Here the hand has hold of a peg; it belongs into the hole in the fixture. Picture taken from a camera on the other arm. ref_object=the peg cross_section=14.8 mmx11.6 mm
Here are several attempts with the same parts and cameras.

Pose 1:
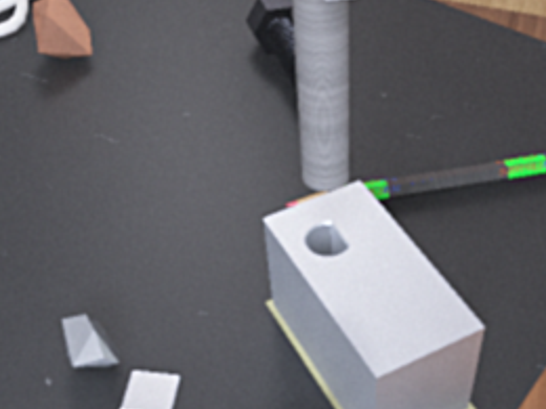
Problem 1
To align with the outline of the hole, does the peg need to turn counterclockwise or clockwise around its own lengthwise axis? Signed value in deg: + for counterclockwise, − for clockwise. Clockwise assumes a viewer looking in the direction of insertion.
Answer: 0.0
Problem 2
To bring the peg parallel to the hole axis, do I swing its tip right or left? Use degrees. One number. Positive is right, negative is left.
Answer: 0.0
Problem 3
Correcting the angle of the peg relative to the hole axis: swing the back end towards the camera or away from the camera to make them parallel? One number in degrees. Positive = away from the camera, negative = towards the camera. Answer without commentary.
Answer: 0.0
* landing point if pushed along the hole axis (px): x=328, y=238

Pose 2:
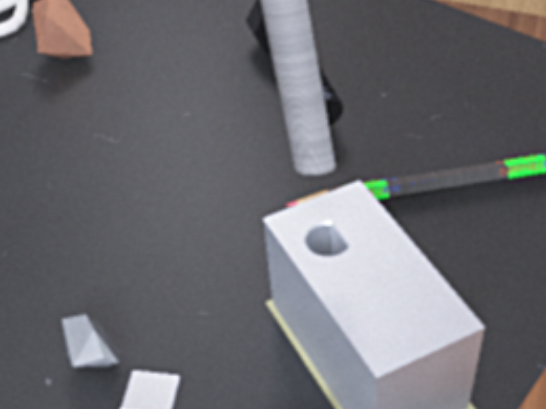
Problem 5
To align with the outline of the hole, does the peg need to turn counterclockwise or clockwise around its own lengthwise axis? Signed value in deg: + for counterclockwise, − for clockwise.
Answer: 16.2
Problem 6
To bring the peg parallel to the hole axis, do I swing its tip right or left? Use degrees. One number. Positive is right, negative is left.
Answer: -7.8
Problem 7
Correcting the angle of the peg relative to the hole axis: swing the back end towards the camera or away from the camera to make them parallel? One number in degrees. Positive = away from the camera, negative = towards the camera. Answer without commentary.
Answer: -16.0
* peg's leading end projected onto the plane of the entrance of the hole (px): x=321, y=229

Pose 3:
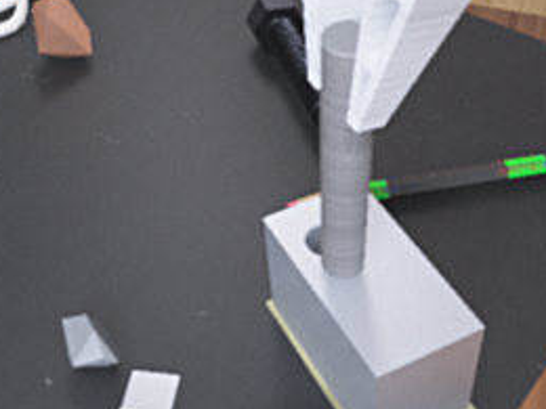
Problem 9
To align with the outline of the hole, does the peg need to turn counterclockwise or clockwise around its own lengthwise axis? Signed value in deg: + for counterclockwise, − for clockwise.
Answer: 0.2
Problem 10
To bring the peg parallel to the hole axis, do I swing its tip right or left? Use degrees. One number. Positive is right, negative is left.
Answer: 1.4
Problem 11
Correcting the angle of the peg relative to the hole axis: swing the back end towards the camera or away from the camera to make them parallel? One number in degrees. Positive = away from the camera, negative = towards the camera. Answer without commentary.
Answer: 3.1
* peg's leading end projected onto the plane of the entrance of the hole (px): x=343, y=263

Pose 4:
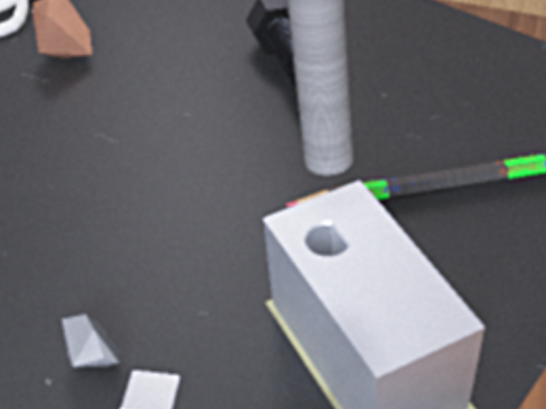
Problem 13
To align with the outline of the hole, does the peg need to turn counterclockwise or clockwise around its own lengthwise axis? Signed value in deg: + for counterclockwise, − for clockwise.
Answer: -22.5
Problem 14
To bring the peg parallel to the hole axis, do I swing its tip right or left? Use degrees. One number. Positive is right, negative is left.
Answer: -2.8
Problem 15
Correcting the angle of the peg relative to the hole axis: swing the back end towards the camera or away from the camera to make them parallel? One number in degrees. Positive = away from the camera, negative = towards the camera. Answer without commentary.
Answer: -5.5
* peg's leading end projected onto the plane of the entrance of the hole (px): x=330, y=228

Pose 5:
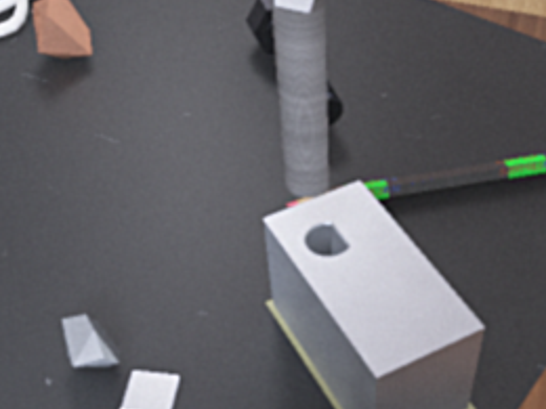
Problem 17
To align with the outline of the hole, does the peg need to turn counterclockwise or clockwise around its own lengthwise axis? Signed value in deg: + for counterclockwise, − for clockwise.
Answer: 11.9
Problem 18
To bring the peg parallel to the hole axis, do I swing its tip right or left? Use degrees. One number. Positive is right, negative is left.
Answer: 0.1
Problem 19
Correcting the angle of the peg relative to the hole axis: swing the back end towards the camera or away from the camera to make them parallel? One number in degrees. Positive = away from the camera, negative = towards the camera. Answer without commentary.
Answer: -0.1
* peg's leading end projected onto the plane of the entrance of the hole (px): x=312, y=243

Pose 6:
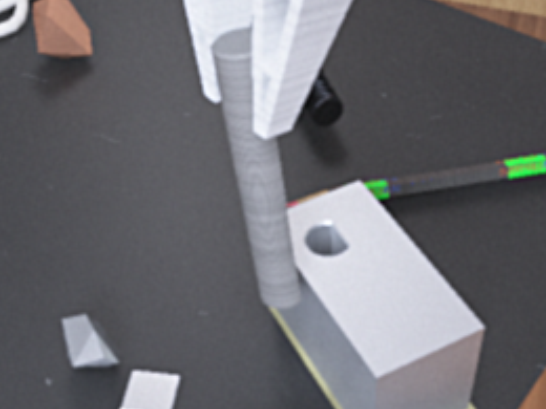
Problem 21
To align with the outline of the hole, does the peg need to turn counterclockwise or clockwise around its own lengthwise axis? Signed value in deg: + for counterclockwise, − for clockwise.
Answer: 12.8
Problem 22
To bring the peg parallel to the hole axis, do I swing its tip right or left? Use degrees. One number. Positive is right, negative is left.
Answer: -3.6
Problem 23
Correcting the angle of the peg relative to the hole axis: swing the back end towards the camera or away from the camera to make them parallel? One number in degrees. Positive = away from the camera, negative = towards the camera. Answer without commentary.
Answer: -5.6
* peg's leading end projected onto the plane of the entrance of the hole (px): x=284, y=295

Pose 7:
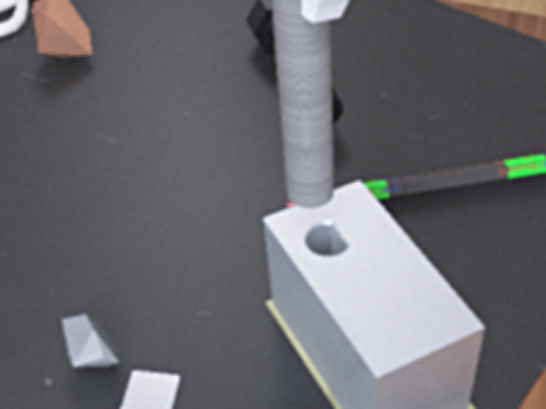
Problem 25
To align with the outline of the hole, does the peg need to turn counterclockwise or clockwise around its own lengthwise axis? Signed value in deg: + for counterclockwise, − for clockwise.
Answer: -7.7
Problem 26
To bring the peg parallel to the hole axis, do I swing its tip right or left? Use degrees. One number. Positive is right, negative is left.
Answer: 0.0
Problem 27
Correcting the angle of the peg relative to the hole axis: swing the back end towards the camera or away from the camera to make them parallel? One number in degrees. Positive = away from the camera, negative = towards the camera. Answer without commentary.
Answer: 0.0
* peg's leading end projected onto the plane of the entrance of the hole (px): x=313, y=245
